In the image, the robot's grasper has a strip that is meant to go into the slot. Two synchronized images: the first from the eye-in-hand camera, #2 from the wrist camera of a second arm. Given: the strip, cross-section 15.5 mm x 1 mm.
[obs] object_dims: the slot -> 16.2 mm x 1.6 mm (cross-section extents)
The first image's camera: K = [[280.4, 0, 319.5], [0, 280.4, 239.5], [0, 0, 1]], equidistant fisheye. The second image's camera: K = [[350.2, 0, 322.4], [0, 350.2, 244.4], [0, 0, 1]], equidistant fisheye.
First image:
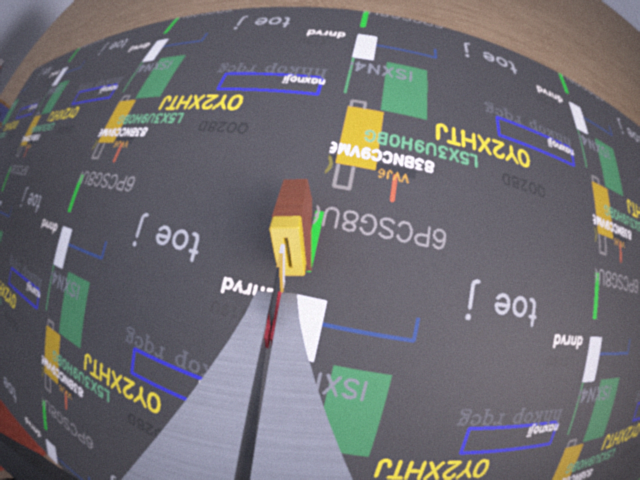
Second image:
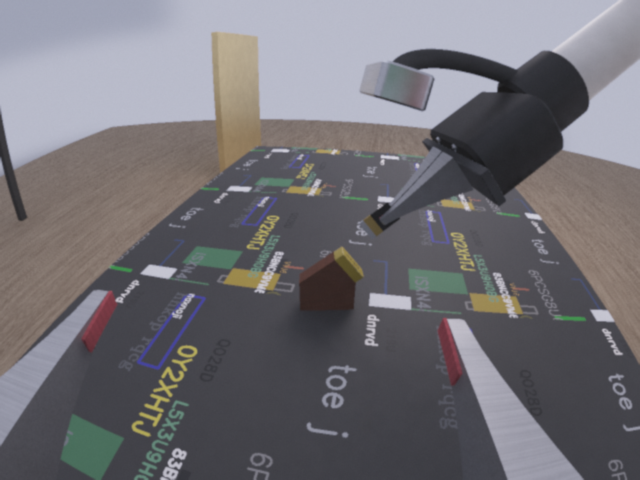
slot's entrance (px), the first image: (288, 253)
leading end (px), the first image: (283, 264)
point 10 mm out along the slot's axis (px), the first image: (284, 271)
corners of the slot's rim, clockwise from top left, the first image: (283, 238), (287, 237), (292, 268), (288, 268)
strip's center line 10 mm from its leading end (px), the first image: (278, 286)
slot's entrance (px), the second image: (353, 262)
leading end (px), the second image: (365, 231)
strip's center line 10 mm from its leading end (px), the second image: (376, 223)
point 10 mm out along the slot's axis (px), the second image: (364, 254)
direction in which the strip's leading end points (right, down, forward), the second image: [-0.77, 0.58, 0.28]
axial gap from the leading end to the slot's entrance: 20.5 mm
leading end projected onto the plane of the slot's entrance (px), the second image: (341, 247)
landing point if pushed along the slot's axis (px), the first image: (290, 225)
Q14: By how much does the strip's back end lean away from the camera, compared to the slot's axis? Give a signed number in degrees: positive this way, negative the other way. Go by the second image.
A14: -0.2
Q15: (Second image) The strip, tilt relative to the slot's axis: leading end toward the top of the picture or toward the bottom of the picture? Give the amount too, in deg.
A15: 2.7° down
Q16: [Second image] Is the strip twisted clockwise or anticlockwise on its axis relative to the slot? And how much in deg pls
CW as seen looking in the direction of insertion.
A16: 6.8° clockwise
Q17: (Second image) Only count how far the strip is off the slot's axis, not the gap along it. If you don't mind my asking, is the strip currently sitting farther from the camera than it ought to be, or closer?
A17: closer
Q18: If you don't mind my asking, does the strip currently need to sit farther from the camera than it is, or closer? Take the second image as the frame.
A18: farther
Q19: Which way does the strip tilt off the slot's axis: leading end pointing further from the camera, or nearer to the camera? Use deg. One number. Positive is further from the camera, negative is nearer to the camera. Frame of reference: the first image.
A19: +2.7
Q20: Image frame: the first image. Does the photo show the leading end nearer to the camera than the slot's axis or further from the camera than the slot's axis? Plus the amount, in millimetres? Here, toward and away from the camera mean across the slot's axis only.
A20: 14.1 mm nearer
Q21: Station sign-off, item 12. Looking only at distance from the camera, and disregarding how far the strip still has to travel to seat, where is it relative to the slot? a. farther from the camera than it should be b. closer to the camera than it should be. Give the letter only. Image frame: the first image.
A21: b
